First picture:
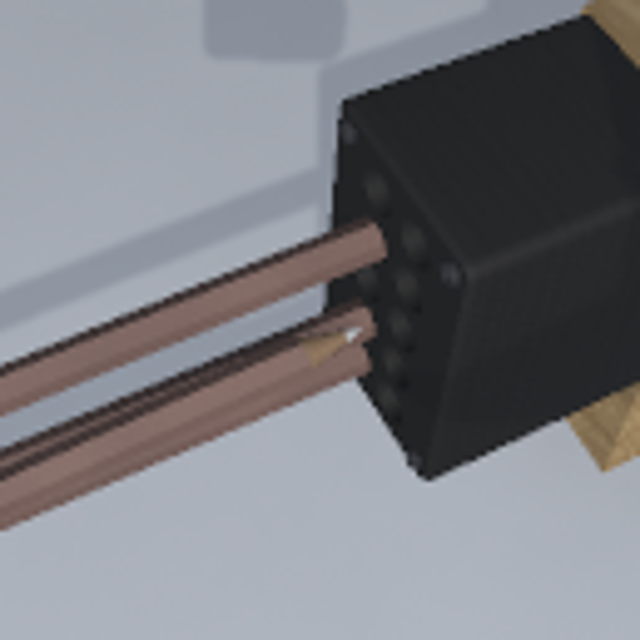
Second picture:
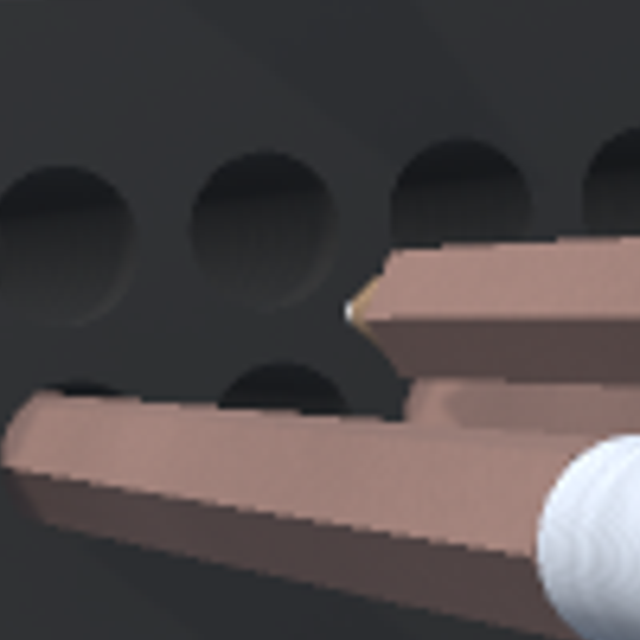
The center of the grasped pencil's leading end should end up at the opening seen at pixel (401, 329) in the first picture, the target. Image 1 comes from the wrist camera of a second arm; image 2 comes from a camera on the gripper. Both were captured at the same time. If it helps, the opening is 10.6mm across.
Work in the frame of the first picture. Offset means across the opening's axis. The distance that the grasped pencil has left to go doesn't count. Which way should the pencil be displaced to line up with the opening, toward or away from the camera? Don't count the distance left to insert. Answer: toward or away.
toward
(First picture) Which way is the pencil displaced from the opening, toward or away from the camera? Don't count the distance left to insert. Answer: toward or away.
away
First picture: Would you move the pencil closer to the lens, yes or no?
Yes
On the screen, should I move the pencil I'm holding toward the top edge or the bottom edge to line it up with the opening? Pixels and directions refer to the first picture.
bottom
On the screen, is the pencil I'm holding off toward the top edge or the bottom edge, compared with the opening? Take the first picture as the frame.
top
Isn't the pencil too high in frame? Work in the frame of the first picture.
Yes
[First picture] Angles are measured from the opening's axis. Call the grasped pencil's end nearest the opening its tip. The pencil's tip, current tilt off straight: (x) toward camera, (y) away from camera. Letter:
x
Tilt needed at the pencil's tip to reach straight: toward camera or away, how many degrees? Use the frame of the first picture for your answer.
Away, 3°
